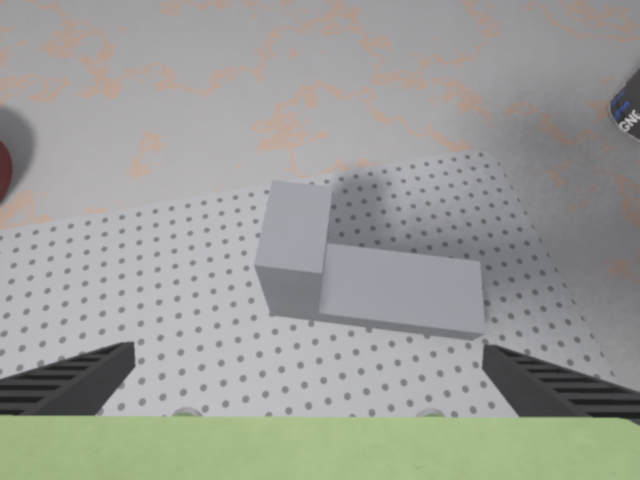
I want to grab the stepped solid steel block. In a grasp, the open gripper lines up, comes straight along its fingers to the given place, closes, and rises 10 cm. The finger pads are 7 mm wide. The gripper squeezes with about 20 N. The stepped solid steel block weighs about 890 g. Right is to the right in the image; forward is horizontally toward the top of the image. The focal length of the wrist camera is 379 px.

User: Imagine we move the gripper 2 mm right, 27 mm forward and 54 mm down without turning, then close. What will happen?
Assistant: The fingers miss it, and close on air.

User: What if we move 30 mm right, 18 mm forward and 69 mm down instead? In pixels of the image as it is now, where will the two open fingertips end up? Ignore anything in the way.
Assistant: [271, 341] and [478, 343]

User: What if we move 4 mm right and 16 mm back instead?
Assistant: [137, 418] and [509, 419]

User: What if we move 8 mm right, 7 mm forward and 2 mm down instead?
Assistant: [173, 332] and [503, 335]
